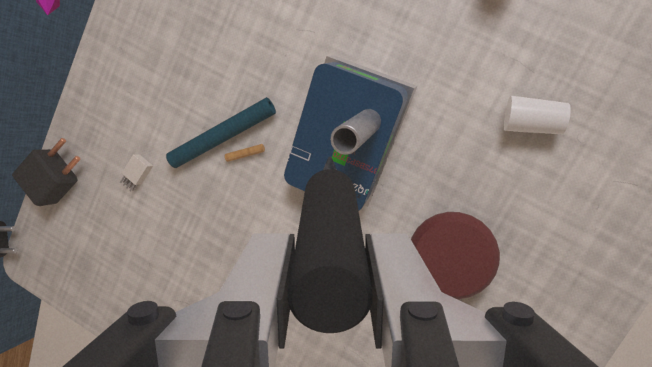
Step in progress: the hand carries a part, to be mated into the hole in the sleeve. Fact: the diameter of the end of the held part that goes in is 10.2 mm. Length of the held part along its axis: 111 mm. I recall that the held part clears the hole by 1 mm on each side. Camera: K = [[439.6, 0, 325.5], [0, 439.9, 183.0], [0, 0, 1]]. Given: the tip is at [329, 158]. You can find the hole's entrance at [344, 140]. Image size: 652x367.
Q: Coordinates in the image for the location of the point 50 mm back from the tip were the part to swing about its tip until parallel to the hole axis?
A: [285, 195]

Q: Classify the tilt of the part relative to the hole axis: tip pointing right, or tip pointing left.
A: left

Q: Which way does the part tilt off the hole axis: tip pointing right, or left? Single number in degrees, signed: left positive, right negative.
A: 17.1

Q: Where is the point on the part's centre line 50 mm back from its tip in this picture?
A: [329, 197]

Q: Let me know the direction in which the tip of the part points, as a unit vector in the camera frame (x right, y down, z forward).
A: [0.01, -0.30, 0.95]

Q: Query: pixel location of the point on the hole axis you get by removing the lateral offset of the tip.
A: [326, 153]

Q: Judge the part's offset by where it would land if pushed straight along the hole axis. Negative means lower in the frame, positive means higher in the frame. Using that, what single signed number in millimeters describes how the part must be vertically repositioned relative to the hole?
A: +2.2 mm

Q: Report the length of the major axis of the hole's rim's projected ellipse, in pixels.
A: 24 px

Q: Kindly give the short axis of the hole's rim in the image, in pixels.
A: 23 px

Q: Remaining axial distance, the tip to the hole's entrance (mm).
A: 29.5 mm

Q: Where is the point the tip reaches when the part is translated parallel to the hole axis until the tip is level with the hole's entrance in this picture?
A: [347, 144]
